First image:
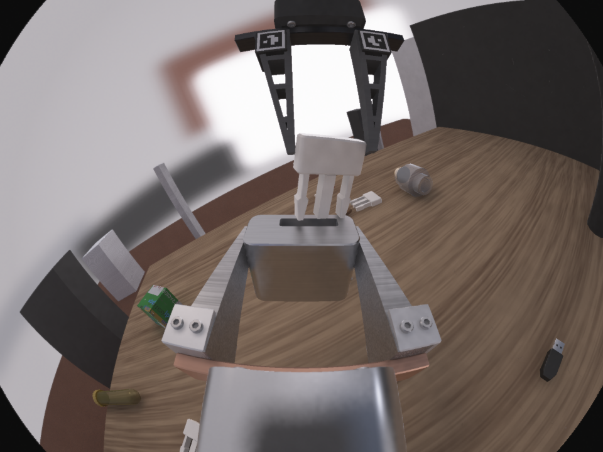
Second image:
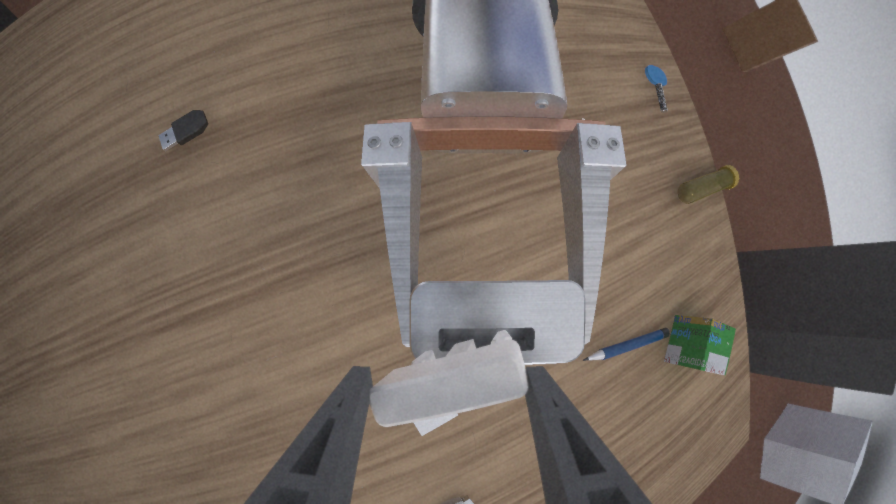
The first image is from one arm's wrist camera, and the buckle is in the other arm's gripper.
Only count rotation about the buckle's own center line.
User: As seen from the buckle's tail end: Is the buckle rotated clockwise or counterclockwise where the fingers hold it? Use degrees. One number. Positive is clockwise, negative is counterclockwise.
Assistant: -17
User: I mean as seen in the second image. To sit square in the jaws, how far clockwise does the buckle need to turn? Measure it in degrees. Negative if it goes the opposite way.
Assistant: 17
